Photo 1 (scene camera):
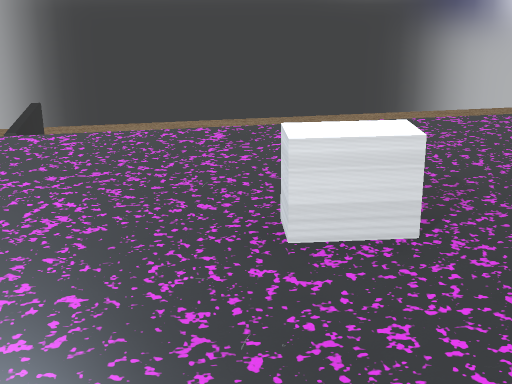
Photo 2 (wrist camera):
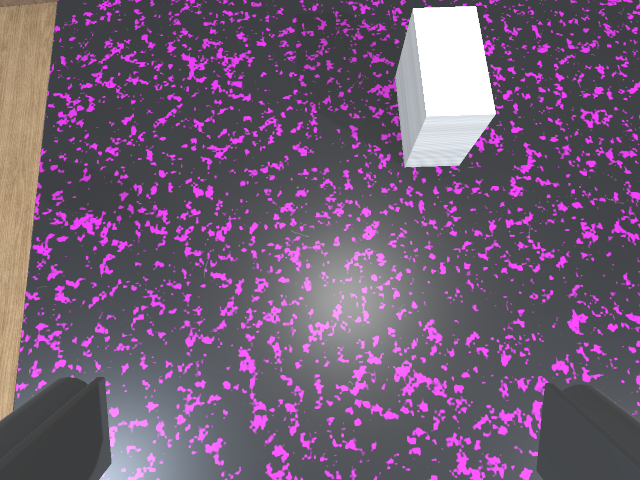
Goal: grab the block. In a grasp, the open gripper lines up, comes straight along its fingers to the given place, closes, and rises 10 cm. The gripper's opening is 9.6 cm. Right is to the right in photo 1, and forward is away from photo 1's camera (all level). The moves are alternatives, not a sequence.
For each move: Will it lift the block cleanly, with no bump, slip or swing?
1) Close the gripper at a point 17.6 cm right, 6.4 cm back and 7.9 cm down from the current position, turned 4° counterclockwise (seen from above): Yes.
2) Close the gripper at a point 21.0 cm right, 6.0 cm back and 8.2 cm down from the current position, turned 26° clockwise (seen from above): No.
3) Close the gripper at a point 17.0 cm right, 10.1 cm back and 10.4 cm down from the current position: No.
